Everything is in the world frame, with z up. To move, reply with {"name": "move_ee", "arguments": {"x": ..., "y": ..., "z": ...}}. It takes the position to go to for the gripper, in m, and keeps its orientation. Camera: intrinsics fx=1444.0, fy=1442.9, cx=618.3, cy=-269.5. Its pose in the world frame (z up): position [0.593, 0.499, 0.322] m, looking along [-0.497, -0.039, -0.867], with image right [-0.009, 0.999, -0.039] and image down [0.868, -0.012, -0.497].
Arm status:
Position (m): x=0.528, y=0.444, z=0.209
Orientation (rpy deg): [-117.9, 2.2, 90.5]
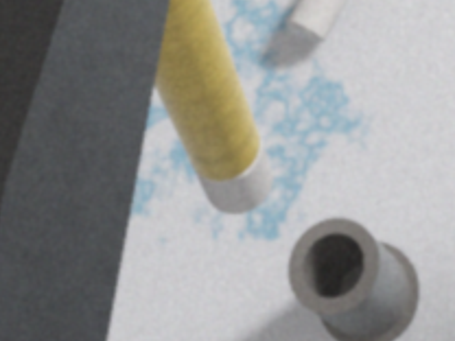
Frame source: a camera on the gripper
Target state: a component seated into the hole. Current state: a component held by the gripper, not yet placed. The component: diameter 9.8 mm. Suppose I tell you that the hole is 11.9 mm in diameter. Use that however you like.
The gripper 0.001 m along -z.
{"name": "move_ee", "arguments": {"x": 0.528, "y": 0.444, "z": 0.208}}

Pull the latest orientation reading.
[-117.9, 2.2, 90.5]
